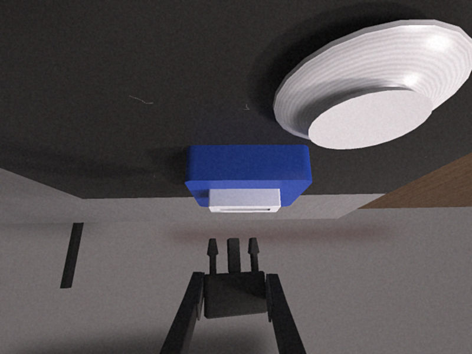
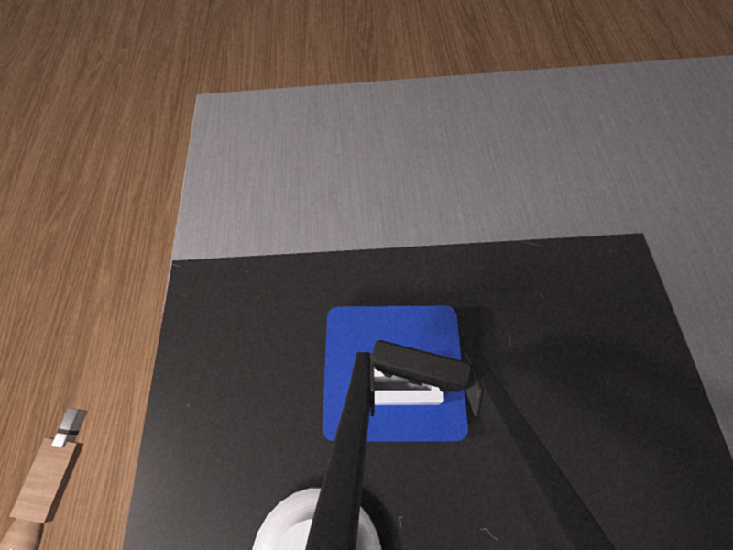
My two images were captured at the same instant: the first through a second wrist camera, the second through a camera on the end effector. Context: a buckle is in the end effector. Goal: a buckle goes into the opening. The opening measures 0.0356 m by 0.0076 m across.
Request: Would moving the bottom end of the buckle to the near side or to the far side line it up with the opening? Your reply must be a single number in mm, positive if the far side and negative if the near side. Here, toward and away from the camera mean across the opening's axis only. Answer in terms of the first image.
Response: +0.6

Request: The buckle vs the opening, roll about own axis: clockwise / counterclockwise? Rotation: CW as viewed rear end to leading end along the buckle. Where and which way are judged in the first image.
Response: clockwise

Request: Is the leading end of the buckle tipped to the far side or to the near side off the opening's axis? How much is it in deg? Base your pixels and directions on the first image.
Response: 1° to the far side

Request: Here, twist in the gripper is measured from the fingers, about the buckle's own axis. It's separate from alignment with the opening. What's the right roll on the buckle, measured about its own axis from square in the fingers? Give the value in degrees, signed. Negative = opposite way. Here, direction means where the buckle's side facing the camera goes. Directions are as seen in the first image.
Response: +16

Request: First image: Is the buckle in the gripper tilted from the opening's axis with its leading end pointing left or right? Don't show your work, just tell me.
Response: left
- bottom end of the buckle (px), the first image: x=232, y=238
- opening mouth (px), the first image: x=244, y=209
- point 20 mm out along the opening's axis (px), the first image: x=244, y=239
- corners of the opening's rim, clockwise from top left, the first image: x=217, y=208, x=270, y=208, x=269, y=210, x=218, y=210
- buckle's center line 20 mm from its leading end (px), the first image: x=234, y=271
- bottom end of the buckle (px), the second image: x=416, y=378
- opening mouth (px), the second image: x=398, y=383
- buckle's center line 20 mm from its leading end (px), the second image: x=418, y=371
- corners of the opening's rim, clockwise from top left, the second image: x=365, y=376, x=431, y=375, x=432, y=390, x=364, y=390
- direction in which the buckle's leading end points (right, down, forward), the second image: [0.07, 0.39, 0.92]
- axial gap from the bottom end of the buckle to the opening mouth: 19.1 mm
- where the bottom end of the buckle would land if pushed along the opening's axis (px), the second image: x=413, y=384
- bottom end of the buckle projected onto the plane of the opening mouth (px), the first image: x=232, y=209
